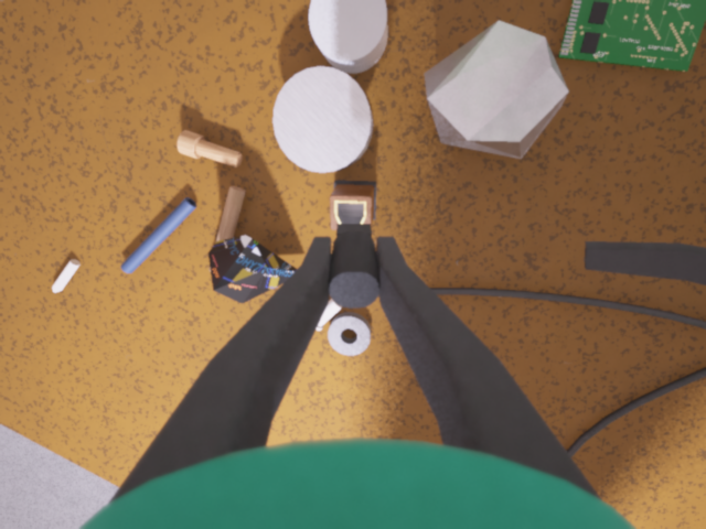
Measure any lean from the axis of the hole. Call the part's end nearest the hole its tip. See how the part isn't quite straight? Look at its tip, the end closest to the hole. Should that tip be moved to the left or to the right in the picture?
Right
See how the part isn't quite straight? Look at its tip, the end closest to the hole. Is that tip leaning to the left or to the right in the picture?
Left
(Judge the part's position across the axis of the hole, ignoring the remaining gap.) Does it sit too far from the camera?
No.
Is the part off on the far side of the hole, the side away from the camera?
No
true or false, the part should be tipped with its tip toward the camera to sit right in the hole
true
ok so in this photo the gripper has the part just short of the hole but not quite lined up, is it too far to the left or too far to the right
too far to the right
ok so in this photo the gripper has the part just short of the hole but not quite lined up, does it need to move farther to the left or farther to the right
farther to the left
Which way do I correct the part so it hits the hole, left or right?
left
